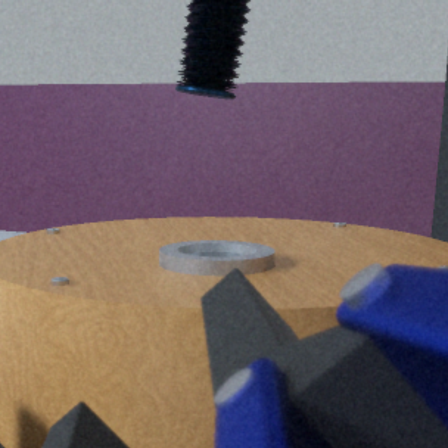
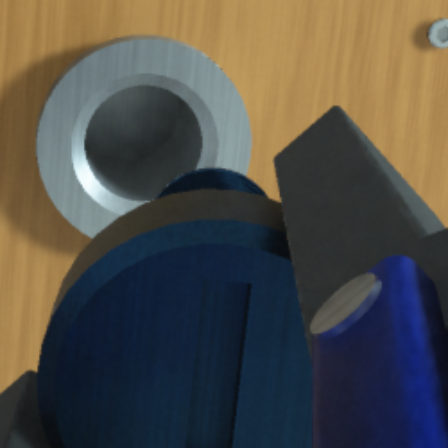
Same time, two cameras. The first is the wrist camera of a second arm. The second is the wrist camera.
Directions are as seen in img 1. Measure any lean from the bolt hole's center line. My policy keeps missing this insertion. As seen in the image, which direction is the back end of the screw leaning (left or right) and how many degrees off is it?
Right, 8.2 degrees
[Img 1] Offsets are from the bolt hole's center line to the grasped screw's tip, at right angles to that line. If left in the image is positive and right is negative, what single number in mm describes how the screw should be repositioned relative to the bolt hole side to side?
-3.7 mm
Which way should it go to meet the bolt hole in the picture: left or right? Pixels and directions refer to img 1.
Right
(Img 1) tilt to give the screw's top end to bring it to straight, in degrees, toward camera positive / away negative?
+2.7°
